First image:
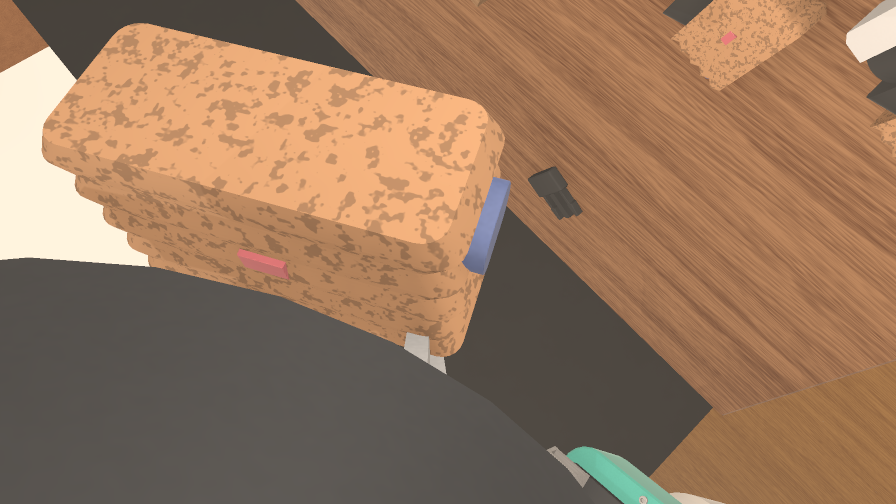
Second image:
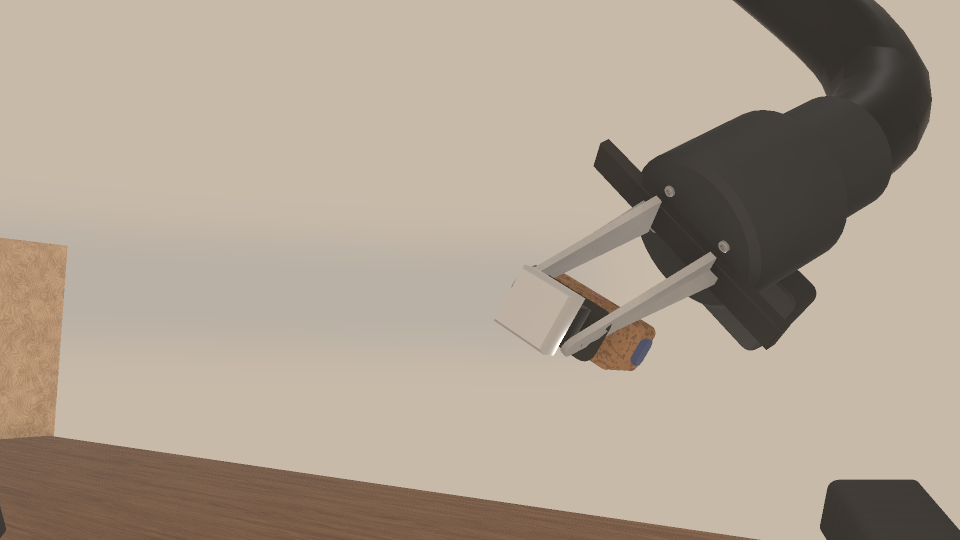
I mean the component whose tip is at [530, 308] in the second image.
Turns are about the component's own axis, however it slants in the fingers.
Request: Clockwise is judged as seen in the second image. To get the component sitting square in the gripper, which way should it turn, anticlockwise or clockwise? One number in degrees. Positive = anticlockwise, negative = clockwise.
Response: -18
